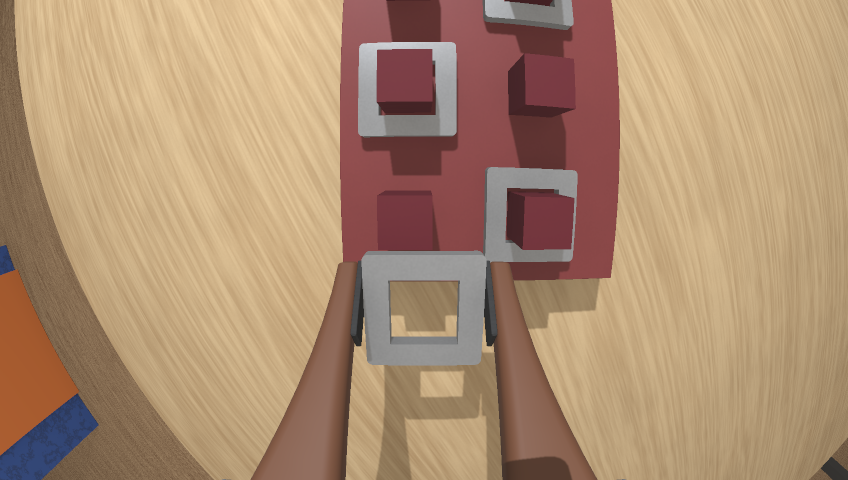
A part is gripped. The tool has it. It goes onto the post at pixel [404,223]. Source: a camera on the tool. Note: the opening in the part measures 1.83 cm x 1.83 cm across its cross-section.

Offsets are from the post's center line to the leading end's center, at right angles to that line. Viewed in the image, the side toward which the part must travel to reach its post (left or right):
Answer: Left
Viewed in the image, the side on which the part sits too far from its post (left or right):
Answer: Right
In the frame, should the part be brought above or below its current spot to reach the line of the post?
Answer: Above
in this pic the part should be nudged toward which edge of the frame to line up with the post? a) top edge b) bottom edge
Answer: a
